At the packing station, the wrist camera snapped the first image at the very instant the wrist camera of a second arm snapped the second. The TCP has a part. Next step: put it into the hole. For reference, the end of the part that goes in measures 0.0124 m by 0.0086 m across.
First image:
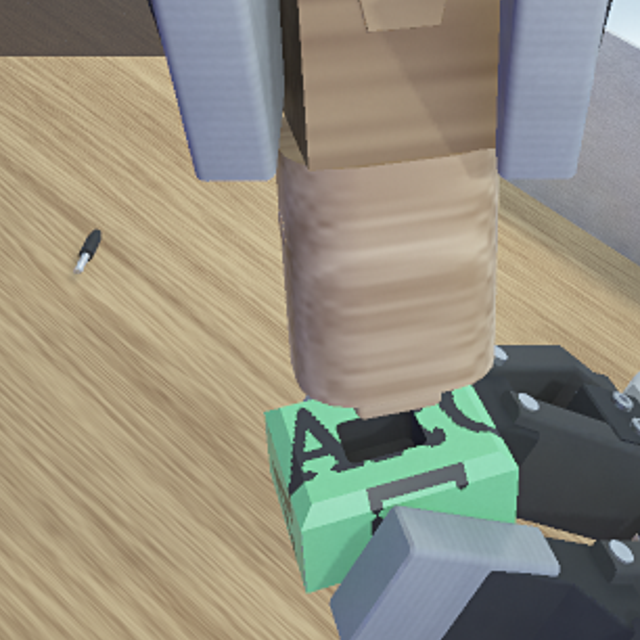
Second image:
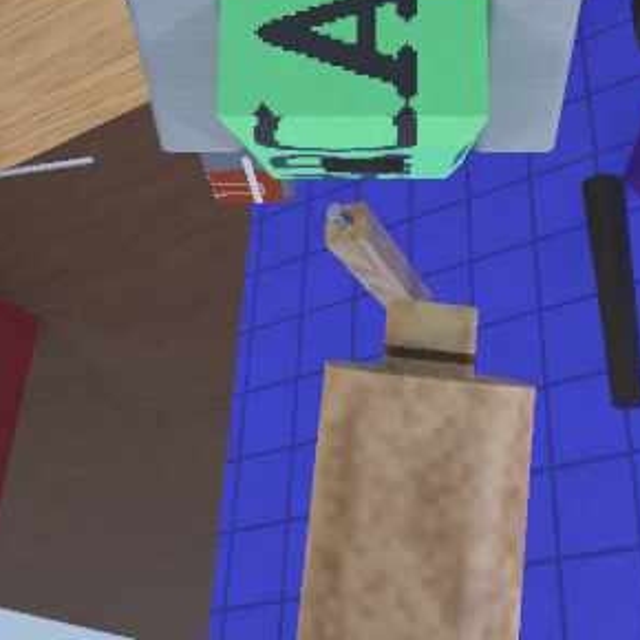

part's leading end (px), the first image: (393,394)
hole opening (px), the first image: (380,433)
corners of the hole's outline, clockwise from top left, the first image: (333,424), (410,404), (429,443), (349,465)
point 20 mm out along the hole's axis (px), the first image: (378,333)
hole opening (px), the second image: (362,165)
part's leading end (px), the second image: (431,303)
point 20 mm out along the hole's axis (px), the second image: (362,354)
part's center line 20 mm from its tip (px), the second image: (414,501)
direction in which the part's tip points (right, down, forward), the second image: [0.10, -0.97, 0.20]
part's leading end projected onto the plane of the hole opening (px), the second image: (430,165)
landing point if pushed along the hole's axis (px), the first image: (394,468)
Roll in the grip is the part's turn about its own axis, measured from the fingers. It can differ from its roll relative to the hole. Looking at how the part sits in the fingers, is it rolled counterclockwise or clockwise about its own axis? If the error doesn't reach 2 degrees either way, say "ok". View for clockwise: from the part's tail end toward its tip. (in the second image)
counterclockwise
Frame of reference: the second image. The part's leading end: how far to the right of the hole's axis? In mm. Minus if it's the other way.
+7
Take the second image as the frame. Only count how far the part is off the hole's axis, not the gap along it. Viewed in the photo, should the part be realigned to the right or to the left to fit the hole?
Left
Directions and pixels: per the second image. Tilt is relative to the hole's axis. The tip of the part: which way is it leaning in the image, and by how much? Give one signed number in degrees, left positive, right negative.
-6°
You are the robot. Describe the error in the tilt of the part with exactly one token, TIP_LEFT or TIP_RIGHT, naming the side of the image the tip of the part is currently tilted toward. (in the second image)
TIP_RIGHT
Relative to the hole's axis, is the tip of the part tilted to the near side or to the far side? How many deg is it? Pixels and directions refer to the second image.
1 degree to the far side
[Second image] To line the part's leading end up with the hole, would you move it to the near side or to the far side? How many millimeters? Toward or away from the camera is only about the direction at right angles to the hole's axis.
0 mm
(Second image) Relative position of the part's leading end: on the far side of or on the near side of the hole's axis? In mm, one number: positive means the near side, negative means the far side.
0
